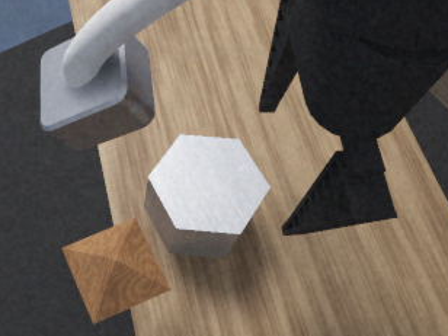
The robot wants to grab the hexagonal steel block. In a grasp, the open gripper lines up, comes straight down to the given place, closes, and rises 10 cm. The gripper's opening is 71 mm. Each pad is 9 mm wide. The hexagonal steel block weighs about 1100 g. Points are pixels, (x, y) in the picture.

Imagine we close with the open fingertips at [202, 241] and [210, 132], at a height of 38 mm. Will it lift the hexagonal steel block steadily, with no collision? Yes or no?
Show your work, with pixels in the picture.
Way in: clear.
The fingers overlap it by 6 mm from their tips.
Width at the pads: 60 mm
Once gripped, the pads press on it head-on.
Weight: about 1100 g
Center of mass: [202, 197], 1 mm horizontally from the middle of where it's gripped
The pads can hold that.
Answer: Yes
